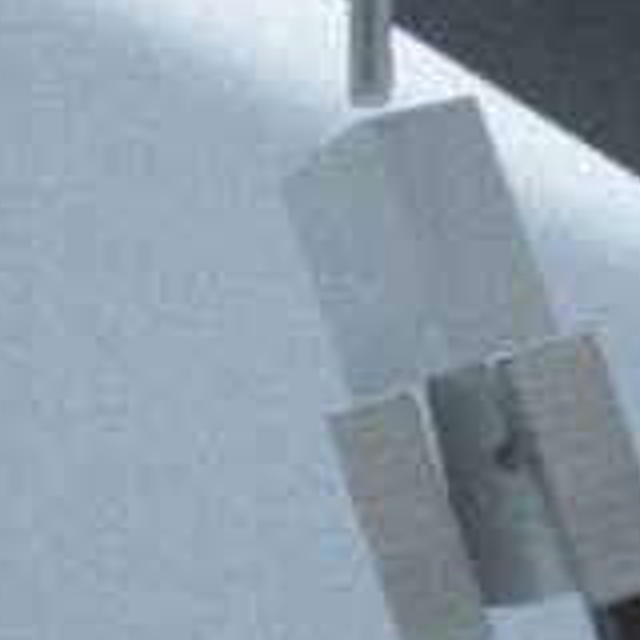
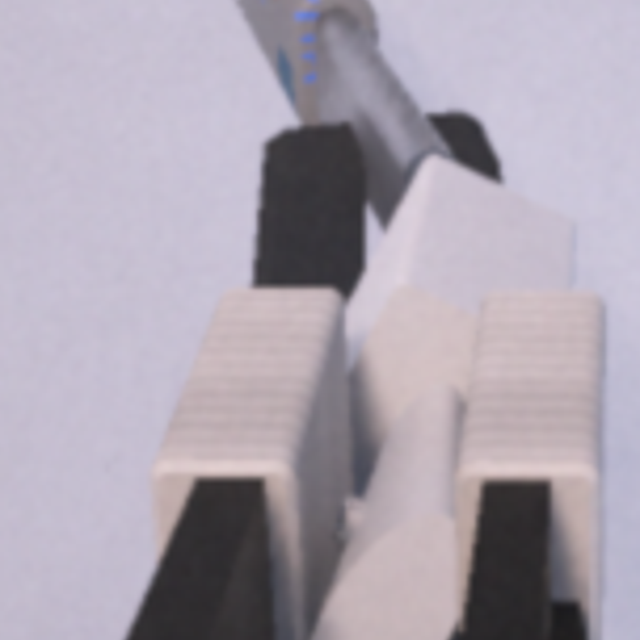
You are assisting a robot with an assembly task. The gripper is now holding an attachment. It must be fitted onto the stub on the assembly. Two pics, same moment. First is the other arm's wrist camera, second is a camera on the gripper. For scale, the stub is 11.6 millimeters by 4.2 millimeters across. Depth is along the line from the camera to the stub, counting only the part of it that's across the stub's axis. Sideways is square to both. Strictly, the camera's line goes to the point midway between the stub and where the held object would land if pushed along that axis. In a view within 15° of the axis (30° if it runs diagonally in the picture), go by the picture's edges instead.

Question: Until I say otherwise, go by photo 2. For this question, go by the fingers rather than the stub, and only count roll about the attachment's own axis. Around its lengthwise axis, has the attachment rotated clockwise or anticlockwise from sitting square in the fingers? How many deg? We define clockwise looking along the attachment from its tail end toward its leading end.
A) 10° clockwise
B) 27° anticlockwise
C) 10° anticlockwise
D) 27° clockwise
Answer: D
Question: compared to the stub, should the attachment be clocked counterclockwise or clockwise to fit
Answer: counterclockwise
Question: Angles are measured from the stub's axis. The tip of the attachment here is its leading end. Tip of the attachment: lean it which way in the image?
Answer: Left
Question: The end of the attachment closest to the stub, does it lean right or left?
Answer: It leans right.
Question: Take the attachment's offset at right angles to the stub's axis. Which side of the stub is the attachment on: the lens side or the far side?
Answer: the far side
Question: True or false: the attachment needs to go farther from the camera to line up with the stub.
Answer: False
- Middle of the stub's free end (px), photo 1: [370, 96]
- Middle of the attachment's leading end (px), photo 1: [373, 139]
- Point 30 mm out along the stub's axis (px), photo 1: [373, 414]
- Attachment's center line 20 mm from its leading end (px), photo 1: [444, 346]
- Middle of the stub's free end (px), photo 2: [432, 220]
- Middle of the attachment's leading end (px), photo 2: [447, 294]
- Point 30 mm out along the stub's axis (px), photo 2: [542, 397]
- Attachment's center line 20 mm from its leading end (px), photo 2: [422, 424]
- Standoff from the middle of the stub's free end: 4.9 mm
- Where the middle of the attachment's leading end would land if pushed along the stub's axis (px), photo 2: [431, 268]
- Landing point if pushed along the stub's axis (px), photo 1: [373, 86]
